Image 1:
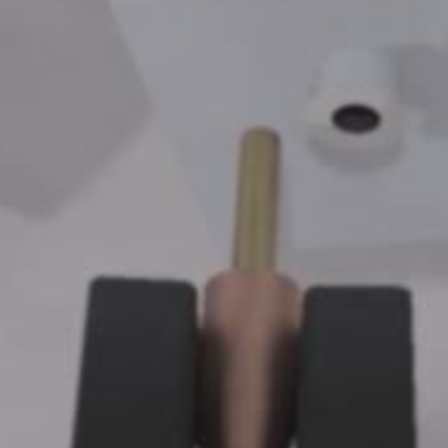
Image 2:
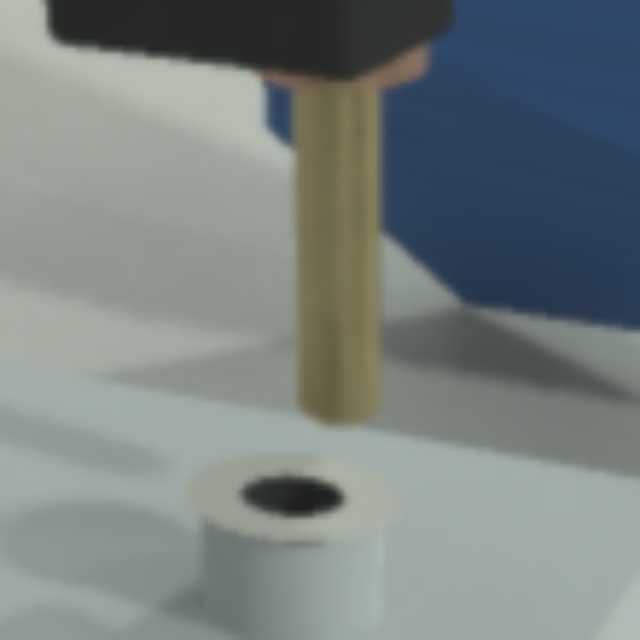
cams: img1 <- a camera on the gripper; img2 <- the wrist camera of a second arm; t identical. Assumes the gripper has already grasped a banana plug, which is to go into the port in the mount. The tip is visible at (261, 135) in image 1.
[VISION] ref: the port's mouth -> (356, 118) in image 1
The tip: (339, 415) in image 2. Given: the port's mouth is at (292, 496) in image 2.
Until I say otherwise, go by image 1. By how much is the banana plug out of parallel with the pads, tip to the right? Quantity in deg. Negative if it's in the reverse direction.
1
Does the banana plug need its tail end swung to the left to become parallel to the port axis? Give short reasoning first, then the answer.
Tip at (261, 135)
30 mm back along its center line: (245, 412)
If it were straight, that would be at (224, 411)
The difference has a component of 21.6 px to the right
At about 12.2 px/mm, that's 21.6 / 12.2 = 1.8 mm
Its tail end leans asin(1.8 / 30) = 3° that way, so its tip points to the left
So: Yes
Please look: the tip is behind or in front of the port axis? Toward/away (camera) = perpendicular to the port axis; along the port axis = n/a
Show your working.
Image 1: tip at (261, 135), port at (356, 118)
Image 2: tip at (339, 415), port at (292, 496)
Let g be the gap along the axis, d the offset away from image 1's camera, and s the offset to the right in image 1
s ≈ -8.8 mm
In image 1 it looks 2.2 mm out along the axis: 0.78 g + 0.63 d + 0.03 s = 2.2
In image 2 it looks 2.2 mm across the axis (right is positive): -0.82 d - 0.57 s = 2.2
Solving: g = 0.4 mm, d = 3.4 mm
So: Behind
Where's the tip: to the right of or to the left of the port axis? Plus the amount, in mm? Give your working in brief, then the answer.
Tip at (261, 135), port at (356, 118)
Gap along the axis ≈ 0.2 mm
Pushed straight in, it lands at (261, 133)
Its miss has a component of 93.1 px to the left
Scale that way ≈ 10.54 px/mm
Offset = 93.1 / 10.54 = 8.8 mm
So: 8.8 mm left
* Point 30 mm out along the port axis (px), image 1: (335, 400)
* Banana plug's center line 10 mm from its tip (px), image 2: (337, 220)
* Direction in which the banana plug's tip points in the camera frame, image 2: [0.05, 0.97, 0.25]
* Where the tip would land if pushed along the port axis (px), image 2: (339, 420)
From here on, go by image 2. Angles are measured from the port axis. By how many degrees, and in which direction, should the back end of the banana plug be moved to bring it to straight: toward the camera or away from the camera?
3°, away from the camera
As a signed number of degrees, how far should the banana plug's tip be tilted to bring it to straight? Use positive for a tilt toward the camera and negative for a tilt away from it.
+3°
